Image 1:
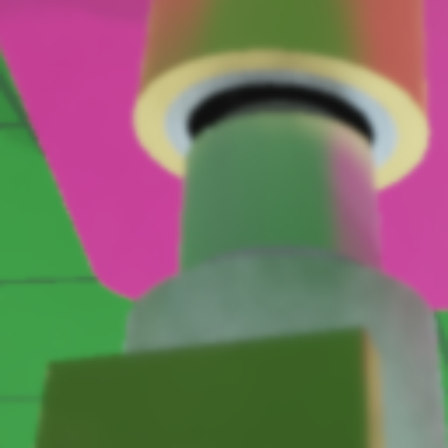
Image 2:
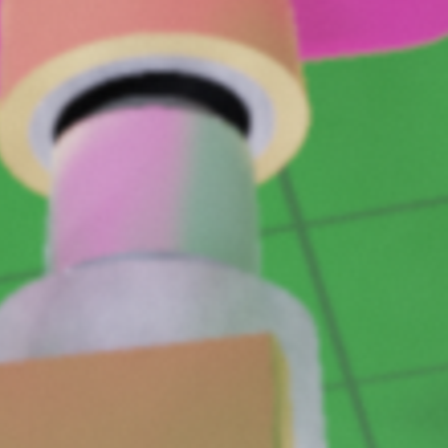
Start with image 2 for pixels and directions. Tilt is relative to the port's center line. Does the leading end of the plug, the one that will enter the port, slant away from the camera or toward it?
toward
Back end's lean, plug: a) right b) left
b
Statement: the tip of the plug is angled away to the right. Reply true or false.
true
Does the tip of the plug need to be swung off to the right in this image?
No.
